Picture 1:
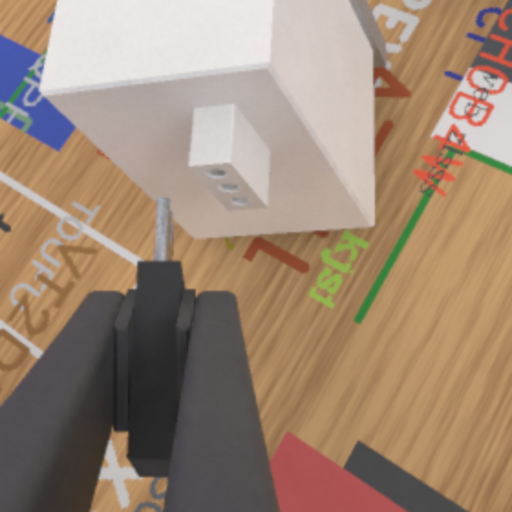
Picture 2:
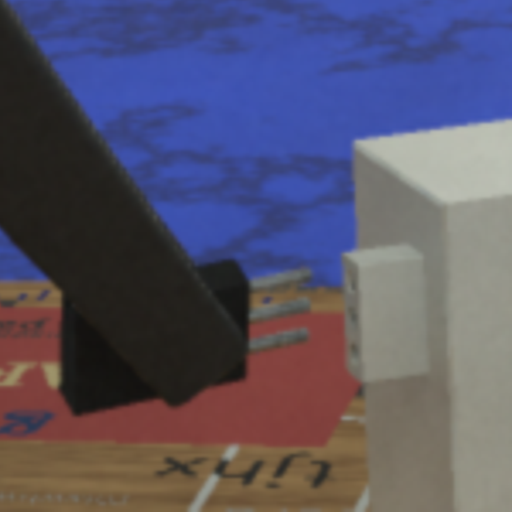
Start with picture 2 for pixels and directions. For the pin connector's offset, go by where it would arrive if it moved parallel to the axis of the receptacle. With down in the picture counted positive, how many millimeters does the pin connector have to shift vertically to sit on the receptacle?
2.7 mm
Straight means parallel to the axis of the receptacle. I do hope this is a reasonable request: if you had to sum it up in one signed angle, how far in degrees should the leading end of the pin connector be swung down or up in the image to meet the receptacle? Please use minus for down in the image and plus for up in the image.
-3°
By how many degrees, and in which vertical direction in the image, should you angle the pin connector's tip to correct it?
3° down
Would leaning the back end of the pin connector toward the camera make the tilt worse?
Yes
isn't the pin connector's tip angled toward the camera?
no
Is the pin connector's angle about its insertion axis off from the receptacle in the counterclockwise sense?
No.
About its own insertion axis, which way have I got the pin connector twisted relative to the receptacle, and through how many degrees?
Clockwise, through 20 degrees.
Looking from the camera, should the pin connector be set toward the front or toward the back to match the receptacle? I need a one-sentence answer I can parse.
It should be set toward the front.
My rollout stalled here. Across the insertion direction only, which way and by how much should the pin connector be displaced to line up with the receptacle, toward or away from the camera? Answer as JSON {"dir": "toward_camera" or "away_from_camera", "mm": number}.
{"dir": "toward_camera", "mm": 9.8}
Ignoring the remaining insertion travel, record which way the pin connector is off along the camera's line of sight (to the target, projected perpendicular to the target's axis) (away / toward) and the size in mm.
Away, 9.8 mm
